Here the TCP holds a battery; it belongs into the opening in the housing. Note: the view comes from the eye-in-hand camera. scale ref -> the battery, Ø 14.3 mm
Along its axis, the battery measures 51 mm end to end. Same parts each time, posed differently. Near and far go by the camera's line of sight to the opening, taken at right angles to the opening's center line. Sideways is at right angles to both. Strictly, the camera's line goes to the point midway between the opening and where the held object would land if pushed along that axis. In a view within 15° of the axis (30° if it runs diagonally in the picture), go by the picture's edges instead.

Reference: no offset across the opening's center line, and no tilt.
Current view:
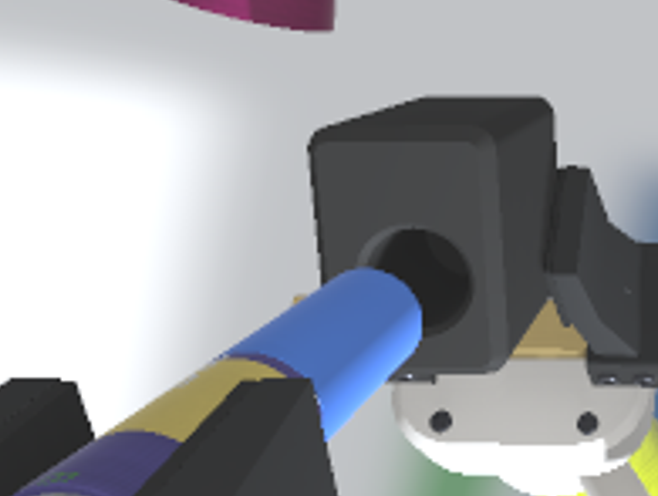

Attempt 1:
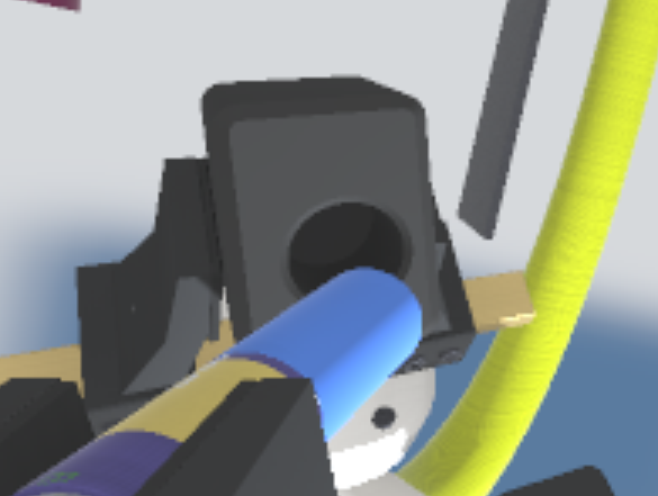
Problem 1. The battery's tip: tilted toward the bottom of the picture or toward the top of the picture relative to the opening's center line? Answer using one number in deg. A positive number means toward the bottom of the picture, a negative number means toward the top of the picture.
-0.3

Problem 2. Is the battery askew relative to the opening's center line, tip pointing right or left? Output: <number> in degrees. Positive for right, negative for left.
34.9

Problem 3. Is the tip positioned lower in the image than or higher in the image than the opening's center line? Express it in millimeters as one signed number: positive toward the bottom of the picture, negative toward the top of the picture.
4.5
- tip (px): [370, 318]

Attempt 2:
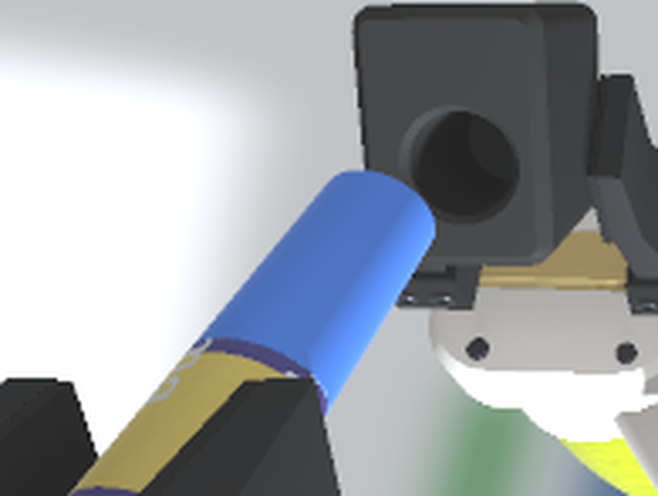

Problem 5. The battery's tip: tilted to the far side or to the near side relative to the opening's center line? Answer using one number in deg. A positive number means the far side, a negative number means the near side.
-17.2

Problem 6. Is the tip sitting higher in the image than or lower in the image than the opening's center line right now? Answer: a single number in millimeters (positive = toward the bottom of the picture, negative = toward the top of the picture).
0.6

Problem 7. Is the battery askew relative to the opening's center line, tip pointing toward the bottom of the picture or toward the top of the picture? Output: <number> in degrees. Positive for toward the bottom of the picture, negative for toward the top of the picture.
-20.3

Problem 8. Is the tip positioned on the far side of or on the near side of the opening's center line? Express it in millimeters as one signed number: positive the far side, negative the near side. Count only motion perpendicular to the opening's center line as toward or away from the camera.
3.5
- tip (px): [380, 213]

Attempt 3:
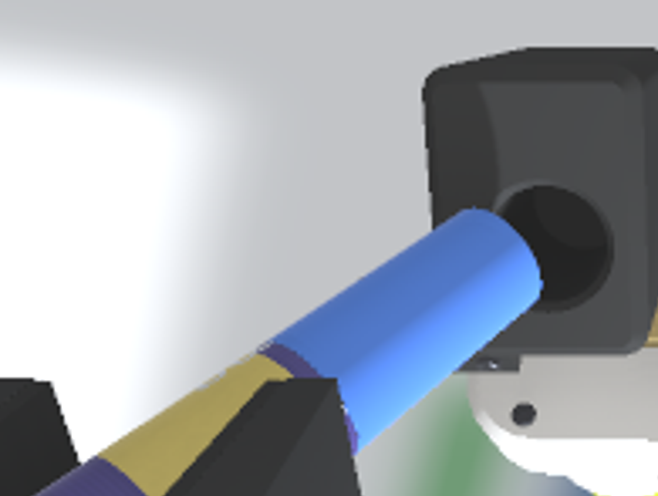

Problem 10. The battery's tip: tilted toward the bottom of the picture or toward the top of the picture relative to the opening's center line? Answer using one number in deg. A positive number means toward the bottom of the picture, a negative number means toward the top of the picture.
-17.4

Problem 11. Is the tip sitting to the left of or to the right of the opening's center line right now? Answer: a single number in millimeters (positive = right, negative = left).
-4.4

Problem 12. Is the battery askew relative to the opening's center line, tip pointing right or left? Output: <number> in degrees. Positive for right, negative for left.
29.0

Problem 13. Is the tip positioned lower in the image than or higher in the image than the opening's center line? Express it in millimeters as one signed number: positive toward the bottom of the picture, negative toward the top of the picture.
-0.5
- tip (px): [498, 257]

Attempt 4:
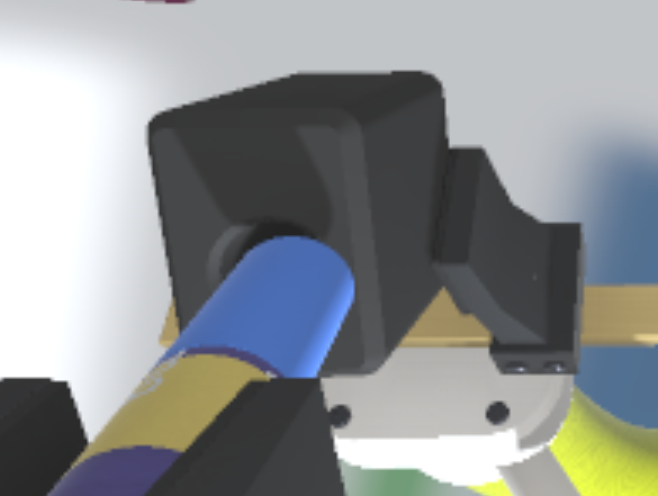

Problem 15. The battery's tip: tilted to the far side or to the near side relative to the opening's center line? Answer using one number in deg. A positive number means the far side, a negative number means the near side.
3.3

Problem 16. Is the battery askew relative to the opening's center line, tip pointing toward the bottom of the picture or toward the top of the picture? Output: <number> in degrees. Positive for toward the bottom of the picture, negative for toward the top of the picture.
-9.7

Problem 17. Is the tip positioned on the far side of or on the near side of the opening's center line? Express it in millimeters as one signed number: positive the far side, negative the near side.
-5.2
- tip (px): [296, 285]

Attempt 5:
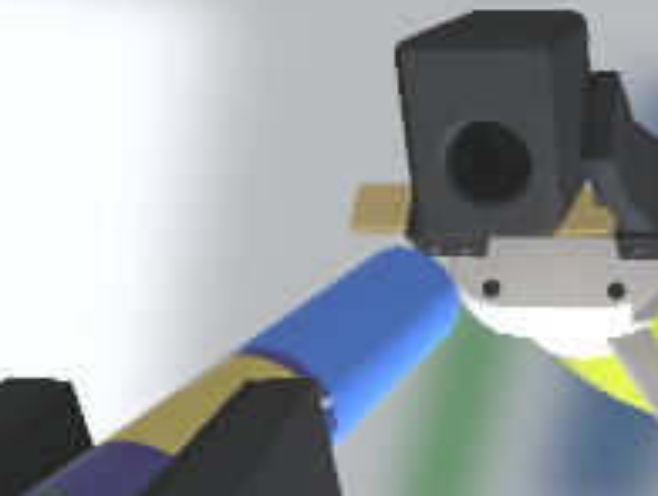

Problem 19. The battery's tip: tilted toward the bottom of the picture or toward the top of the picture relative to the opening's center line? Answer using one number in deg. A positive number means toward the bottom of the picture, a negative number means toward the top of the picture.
0.9

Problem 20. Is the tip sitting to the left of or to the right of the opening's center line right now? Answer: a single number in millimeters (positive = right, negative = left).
4.6

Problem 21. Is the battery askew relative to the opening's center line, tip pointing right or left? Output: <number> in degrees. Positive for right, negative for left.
7.9

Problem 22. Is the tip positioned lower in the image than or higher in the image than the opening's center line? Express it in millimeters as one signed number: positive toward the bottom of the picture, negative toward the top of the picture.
2.9
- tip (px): [409, 295]

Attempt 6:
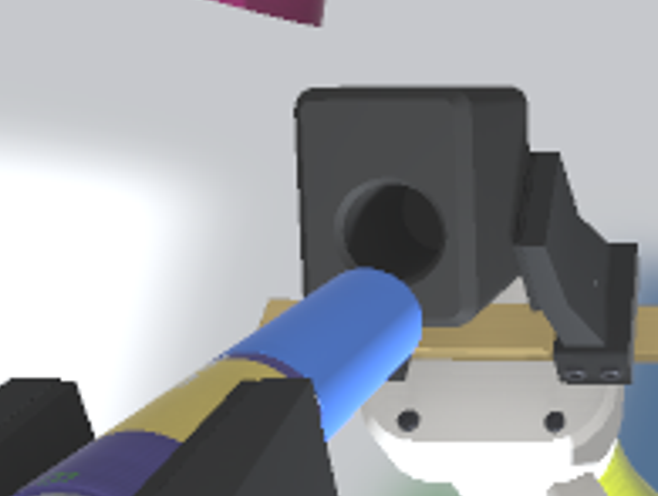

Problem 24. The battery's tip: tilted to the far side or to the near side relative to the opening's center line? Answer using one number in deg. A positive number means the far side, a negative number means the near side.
-4.0

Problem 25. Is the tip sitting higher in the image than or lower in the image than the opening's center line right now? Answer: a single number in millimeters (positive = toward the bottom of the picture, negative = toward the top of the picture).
9.6

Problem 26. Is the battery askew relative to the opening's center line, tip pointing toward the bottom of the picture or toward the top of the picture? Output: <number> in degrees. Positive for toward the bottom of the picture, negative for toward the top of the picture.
-4.7

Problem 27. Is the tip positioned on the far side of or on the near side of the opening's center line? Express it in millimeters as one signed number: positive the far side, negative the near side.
-2.2
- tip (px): [370, 318]

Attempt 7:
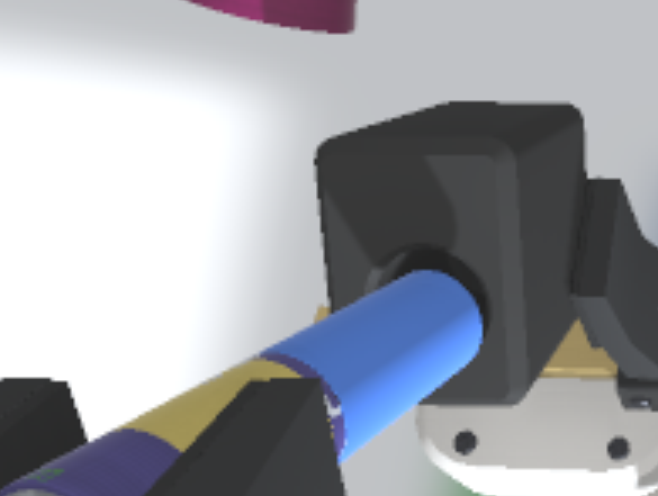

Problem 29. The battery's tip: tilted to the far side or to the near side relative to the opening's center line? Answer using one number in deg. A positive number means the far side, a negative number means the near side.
-7.2

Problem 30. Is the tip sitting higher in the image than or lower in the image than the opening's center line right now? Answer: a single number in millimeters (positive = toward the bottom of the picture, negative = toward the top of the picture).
2.2

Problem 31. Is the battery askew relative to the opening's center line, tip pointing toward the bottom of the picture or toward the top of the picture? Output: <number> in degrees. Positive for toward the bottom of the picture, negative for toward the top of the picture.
6.1

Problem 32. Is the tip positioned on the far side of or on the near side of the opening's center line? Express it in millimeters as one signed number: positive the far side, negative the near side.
-2.3
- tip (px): [435, 320]
